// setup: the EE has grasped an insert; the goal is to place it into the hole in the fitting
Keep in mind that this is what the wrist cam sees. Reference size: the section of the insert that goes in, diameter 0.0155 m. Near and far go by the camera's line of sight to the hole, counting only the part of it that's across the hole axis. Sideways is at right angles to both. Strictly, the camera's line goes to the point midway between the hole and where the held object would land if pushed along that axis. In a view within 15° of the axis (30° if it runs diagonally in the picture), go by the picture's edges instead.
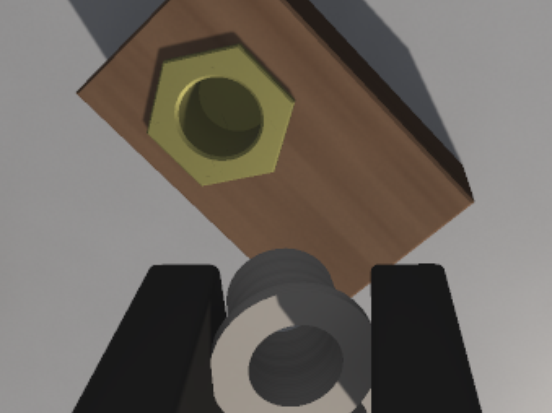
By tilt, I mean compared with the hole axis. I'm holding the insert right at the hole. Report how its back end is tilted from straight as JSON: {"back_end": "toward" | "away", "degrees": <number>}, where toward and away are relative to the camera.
{"back_end": "toward", "degrees": 6}
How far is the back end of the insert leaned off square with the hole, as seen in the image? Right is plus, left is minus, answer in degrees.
13°
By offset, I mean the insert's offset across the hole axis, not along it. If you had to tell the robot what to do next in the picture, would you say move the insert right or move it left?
I'd say move it left.
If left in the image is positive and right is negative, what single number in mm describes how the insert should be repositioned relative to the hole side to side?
+21.6 mm
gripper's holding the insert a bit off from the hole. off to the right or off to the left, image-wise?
to the right
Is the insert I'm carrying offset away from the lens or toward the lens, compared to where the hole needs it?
It's offset away from the lens.
